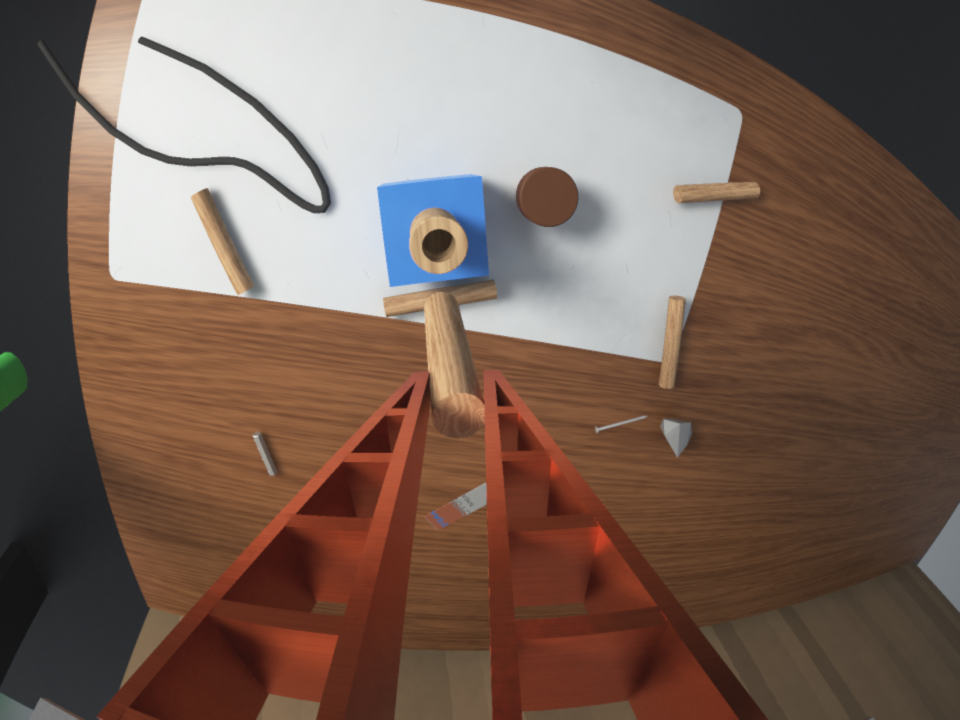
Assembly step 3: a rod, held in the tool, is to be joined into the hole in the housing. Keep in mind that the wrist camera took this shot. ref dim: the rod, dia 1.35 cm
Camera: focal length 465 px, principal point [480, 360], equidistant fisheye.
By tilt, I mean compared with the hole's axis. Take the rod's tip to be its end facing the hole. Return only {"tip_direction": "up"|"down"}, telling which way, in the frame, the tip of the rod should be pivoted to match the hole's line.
{"tip_direction": "down"}

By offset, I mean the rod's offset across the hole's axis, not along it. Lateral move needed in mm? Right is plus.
1.7 mm

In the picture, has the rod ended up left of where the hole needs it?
Yes

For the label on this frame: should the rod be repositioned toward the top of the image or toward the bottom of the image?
Top

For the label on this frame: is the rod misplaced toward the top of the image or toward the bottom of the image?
Bottom
